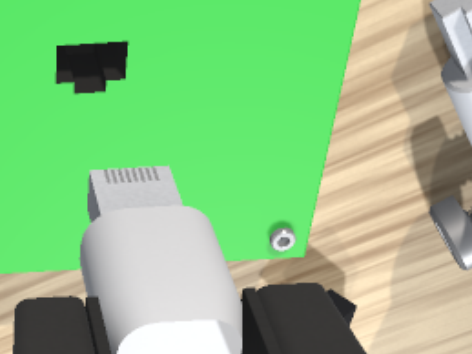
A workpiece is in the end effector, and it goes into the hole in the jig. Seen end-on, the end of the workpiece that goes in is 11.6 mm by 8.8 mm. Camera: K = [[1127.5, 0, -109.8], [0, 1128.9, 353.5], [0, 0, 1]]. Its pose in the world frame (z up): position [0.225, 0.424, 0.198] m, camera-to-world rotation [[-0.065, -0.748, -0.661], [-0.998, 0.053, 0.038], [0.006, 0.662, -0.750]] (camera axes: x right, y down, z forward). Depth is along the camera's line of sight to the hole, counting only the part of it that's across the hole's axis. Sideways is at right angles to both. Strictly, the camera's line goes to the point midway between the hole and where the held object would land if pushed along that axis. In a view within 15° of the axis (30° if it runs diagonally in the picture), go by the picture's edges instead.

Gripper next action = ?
It's lined up and straight, so slide it straight in.
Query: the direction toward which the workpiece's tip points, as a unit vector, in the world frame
[0.00, 0.00, -1.00]
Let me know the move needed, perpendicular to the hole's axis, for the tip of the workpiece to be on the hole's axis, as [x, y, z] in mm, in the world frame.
[-0.1, -0.2, 0.0]
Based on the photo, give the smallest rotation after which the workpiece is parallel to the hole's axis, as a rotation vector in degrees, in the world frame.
[0, 0, 0]
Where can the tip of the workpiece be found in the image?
(127, 186)
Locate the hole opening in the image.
(91, 62)
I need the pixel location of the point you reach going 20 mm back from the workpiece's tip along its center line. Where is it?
(151, 267)
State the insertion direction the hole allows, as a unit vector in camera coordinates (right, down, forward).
[-0.01, -0.66, 0.75]
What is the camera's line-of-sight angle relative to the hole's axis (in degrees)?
29°
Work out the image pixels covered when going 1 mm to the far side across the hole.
5.1
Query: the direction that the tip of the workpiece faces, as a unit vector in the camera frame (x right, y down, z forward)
[-0.01, -0.66, 0.75]
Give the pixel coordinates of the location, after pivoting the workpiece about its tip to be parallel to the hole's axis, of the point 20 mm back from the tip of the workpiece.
(151, 267)
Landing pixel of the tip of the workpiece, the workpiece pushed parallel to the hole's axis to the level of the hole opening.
(90, 62)
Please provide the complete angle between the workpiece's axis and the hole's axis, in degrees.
0°
